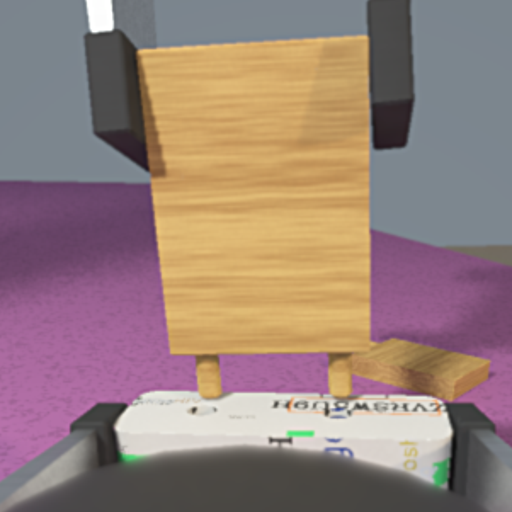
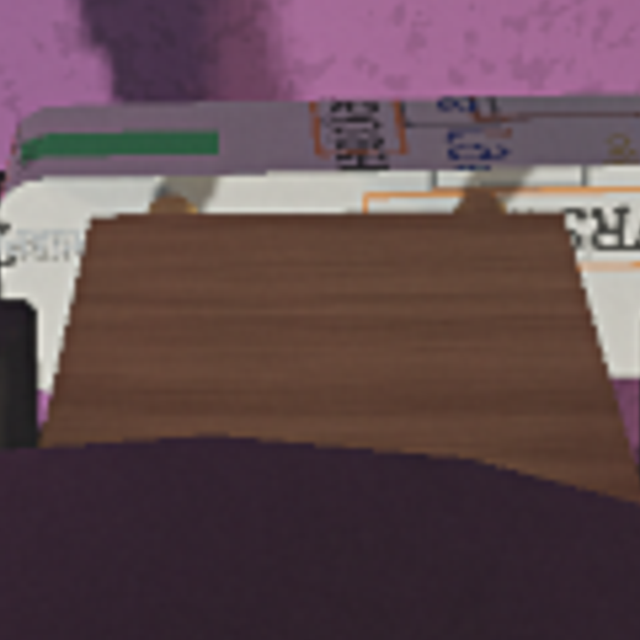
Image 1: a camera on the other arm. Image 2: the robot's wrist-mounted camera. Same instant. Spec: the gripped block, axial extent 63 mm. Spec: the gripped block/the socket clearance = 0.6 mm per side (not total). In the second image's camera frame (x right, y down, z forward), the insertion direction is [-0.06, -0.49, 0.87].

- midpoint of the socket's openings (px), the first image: [269, 410]
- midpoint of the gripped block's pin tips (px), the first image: [275, 395]
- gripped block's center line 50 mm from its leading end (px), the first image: [259, 129]
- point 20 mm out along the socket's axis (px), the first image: [265, 310]
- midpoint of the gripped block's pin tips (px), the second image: [326, 215]
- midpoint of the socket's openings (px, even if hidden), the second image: [322, 272]
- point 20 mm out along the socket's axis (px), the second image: [333, 388]
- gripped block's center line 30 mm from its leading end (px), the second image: [331, 377]
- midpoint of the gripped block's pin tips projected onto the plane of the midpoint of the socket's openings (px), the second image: [326, 210]
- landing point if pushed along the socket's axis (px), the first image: [275, 399]

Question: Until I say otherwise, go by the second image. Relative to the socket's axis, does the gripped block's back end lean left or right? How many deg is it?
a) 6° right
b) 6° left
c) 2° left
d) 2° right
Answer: c

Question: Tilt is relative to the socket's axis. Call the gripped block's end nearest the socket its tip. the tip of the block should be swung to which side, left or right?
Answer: left

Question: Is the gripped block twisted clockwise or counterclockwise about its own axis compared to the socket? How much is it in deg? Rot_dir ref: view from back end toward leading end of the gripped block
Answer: 0°

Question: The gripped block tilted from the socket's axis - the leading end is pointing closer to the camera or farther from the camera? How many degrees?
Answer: farther, 3°

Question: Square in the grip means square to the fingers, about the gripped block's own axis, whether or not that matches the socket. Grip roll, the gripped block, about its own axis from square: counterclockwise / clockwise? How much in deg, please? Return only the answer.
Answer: 0°

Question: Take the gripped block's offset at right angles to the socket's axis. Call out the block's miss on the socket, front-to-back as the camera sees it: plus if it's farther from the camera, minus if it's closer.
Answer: -6 mm

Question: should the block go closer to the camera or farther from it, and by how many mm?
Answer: farther from the camera, 6 mm
